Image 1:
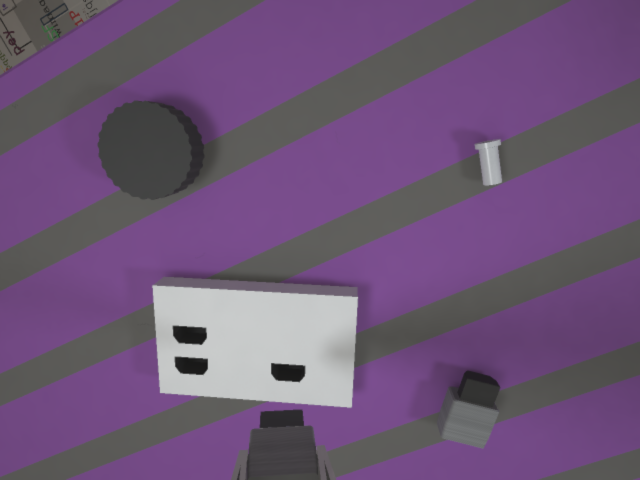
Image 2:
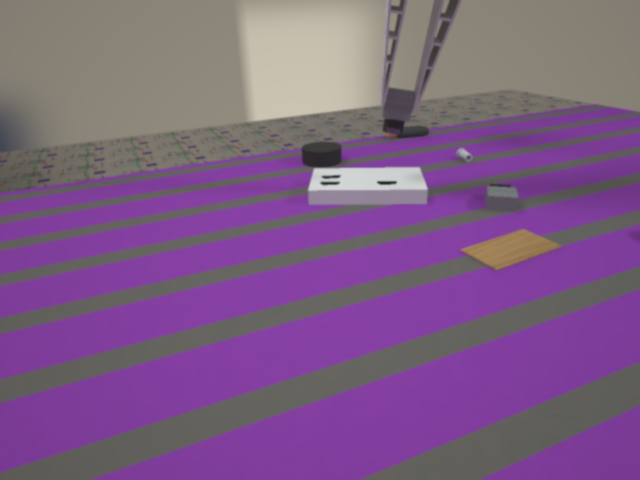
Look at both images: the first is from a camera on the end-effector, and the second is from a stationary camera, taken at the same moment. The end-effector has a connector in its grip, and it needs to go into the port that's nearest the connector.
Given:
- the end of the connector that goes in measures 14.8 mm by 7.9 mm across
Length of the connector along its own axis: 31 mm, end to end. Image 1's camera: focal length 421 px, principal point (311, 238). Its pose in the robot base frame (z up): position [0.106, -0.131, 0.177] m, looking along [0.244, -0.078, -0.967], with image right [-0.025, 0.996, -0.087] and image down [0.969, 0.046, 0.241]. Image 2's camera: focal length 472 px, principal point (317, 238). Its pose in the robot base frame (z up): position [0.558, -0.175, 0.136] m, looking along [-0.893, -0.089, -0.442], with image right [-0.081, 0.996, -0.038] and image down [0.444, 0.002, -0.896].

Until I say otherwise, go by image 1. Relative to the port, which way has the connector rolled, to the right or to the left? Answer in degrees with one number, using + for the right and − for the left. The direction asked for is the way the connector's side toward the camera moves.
-1
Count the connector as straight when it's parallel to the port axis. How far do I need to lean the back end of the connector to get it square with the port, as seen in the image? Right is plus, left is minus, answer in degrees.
-9°
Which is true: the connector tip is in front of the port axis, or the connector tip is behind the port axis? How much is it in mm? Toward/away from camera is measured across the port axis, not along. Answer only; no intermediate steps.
5 mm in front
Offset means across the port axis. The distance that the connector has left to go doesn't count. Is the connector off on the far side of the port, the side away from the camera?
No
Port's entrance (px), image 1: (287, 372)
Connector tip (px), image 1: (281, 419)
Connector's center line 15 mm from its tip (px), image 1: (282, 450)
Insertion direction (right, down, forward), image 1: [0.09, -0.24, 0.97]
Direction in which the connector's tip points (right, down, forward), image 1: [-0.08, -0.24, 0.97]
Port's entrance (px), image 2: (387, 182)
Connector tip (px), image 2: (392, 132)
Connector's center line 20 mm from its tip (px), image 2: (397, 105)
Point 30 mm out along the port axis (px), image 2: (388, 144)
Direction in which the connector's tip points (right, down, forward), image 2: [-0.13, 0.88, 0.45]
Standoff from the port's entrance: 38 mm
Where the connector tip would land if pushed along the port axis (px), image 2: (390, 180)
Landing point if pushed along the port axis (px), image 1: (295, 363)
